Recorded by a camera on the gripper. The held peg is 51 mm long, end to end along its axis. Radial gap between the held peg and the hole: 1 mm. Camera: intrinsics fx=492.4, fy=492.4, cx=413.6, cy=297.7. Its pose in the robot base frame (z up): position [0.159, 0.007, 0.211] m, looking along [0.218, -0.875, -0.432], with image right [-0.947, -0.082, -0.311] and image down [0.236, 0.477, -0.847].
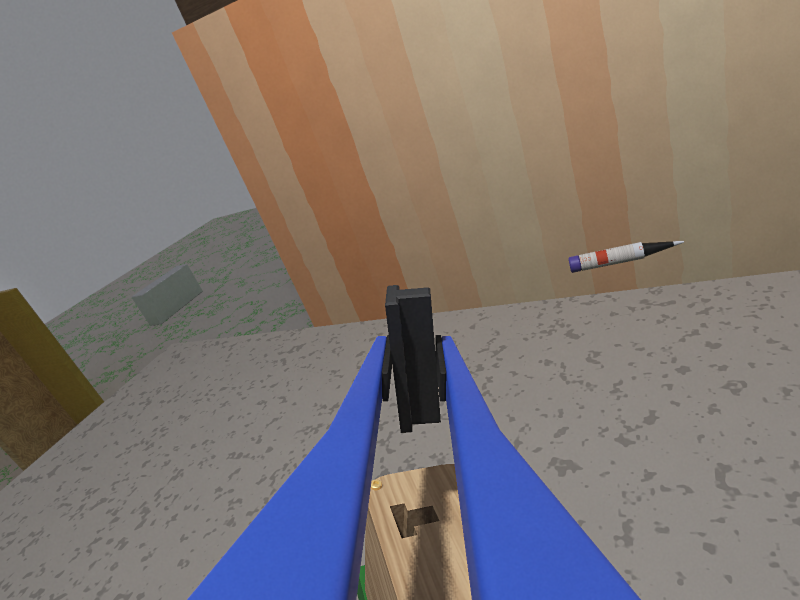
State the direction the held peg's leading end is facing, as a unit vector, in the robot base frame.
[0.22, 0.05, -0.97]
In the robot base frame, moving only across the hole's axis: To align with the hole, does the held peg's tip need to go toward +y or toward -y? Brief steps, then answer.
Move to the right ≈ 0.2 mm, along [-0.94, -0.03, -0.34]
Move further from the camera ≈ -5.2 mm, along [0.08, -0.99, -0.13]
y: 0.2 × -0.03 + -5.2 × -0.99 = 5.1 mm
So: +y
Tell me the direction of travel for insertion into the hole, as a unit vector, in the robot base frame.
[0.34, 0.15, -0.93]
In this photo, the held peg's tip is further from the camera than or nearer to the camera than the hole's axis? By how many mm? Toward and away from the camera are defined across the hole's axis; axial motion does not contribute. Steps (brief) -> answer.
Leading end at (420, 419), hole at (415, 517)
Gap along the axis ≈ 40.1 mm
Pushed straight in, it lands at (416, 507)
Its miss has a component of 10.2 px further from the camera
Scale that way ≈ 1.95 px/mm
Offset = 10.2 / 1.95 = 5.2 mm
So: Further, 5.2 mm
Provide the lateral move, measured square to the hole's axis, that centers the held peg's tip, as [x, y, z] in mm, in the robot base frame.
[-0.6, 5.2, 0.6]
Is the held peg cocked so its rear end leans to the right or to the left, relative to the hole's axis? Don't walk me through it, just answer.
Left
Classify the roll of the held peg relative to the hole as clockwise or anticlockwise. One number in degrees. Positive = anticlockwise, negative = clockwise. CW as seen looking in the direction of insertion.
-18
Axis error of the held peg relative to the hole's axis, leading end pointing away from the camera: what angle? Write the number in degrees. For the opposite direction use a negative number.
5
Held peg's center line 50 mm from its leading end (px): (408, 295)
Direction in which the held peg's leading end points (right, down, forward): [0.09, 0.90, 0.42]
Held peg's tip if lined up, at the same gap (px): (420, 428)
